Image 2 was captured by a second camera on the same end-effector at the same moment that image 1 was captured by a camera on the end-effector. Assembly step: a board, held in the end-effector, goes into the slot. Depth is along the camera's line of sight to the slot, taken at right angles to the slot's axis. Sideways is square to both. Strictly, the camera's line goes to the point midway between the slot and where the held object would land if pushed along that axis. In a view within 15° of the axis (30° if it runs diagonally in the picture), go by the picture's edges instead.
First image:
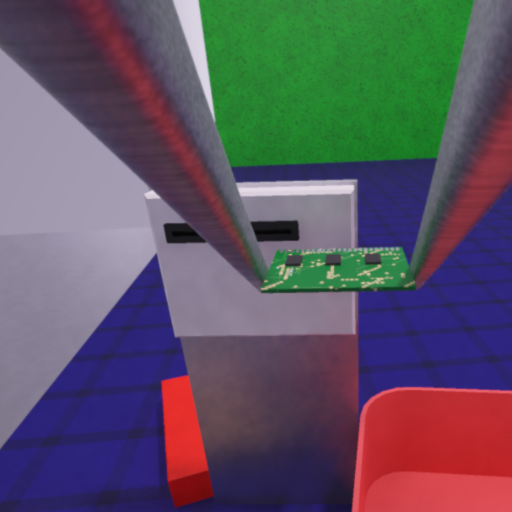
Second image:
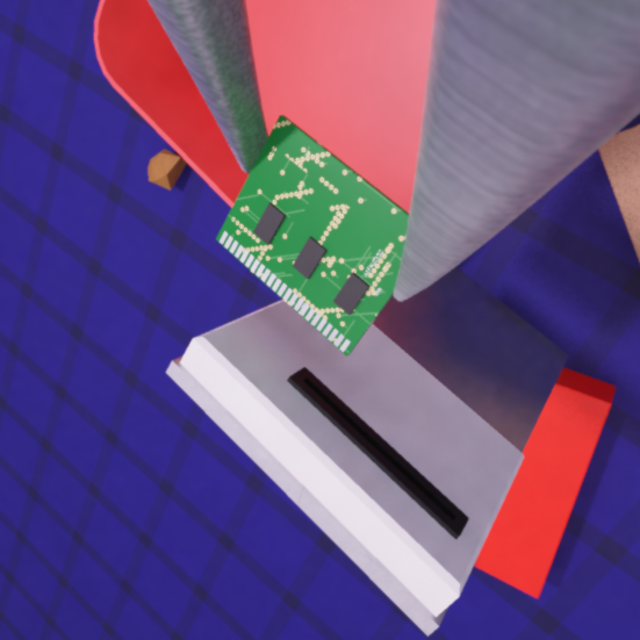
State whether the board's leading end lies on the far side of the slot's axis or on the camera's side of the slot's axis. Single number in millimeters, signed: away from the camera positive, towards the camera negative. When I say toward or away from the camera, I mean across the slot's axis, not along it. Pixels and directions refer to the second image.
14

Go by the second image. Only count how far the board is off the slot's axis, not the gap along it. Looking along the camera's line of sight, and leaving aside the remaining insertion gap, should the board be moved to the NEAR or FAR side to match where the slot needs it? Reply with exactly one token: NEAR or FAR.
NEAR

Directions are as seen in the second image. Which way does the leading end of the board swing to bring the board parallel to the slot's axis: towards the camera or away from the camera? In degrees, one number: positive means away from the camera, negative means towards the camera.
0
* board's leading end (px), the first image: (339, 250)
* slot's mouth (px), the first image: (231, 232)
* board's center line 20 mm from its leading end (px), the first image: (338, 268)
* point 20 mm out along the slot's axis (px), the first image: (219, 247)
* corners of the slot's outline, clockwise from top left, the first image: (171, 231), (291, 228), (291, 233), (172, 236)
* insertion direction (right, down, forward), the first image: [0.02, -0.46, 0.89]
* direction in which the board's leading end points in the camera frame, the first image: [0.02, -0.46, 0.89]
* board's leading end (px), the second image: (280, 295)
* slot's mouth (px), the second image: (376, 445)
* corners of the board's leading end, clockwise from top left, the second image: (216, 240), (220, 239), (348, 353), (345, 355)
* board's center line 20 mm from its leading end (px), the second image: (316, 235)
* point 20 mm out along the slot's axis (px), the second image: (422, 391)
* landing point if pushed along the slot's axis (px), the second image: (262, 324)
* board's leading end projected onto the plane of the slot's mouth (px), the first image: (339, 242)

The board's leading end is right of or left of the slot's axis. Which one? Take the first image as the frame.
right
